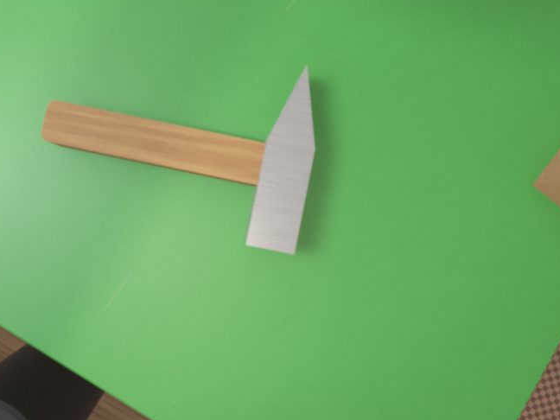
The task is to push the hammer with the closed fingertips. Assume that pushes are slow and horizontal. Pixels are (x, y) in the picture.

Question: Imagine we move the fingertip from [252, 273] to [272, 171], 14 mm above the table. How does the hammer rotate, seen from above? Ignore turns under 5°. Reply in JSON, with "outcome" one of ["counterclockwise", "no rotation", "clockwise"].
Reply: {"outcome": "no rotation"}
